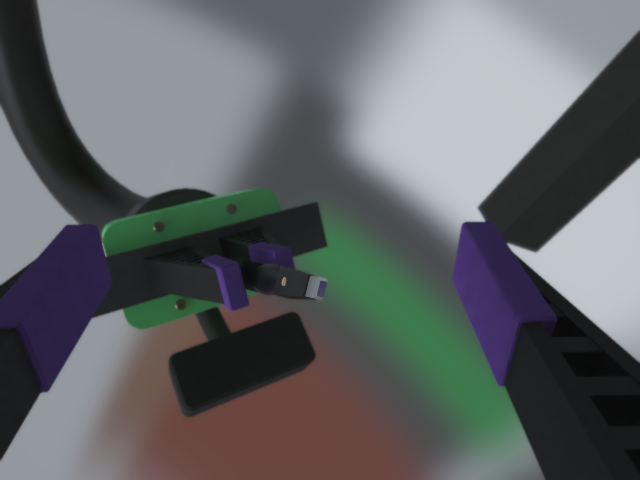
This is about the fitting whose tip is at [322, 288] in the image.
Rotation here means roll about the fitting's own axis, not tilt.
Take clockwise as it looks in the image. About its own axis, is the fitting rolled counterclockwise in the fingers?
No

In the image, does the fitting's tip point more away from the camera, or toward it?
Toward
